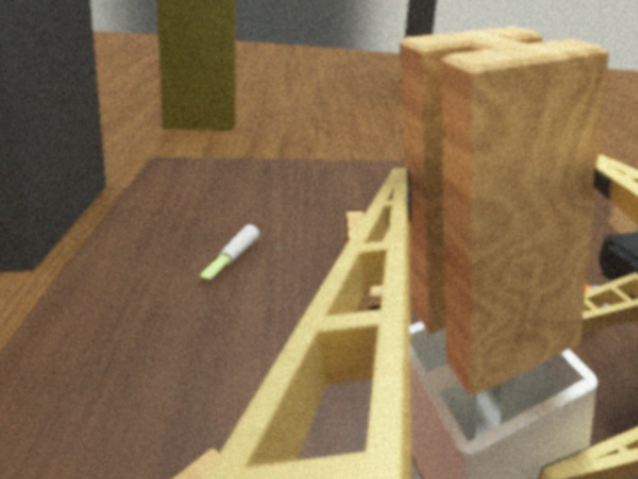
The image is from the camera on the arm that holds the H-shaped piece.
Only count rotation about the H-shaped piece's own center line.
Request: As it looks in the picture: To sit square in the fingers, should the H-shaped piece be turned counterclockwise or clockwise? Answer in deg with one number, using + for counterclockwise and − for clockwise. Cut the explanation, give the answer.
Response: -23
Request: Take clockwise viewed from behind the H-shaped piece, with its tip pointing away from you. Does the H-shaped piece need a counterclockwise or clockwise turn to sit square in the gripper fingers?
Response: Clockwise
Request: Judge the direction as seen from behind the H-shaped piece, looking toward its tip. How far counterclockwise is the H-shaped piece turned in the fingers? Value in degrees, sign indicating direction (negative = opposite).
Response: 23
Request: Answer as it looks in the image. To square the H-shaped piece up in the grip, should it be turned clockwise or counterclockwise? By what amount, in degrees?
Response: Clockwise, 23°
